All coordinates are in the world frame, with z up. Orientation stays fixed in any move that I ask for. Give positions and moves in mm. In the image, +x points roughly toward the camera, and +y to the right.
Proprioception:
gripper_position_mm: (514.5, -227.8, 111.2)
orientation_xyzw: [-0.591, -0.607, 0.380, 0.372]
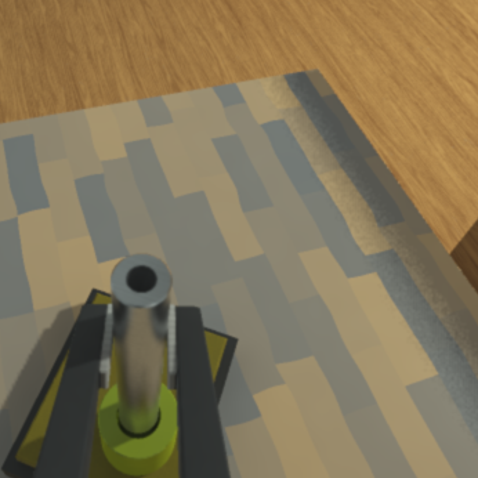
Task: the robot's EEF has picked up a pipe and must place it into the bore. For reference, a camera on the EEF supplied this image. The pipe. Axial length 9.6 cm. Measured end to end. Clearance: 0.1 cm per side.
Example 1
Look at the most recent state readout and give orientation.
[-0.591, -0.607, 0.380, 0.372]
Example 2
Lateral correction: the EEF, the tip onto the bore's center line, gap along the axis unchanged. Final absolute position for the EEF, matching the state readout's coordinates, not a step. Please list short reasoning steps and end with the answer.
Now at (514.5, -227.8, 111.2)
Move by (0.4, 0.1, 0.0)
x: 514.5 + 0.4 = 514.9
y: -227.8 + 0.1 = -227.7
z: 111.2 + 0.0 = 111.2
Answer: (514.9, -227.7, 111.2)
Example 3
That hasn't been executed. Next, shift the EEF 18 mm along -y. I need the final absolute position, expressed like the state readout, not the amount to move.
(514.5, -245.8, 111.2)
